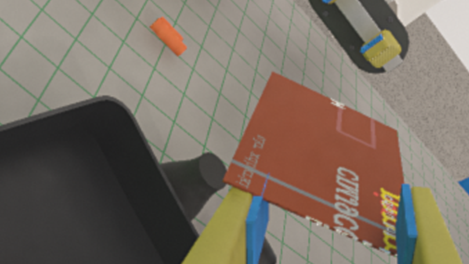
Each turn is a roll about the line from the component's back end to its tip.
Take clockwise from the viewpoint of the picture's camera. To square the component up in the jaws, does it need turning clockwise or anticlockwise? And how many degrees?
anticlockwise, 22°
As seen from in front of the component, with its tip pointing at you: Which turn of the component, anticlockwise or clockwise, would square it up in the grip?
clockwise
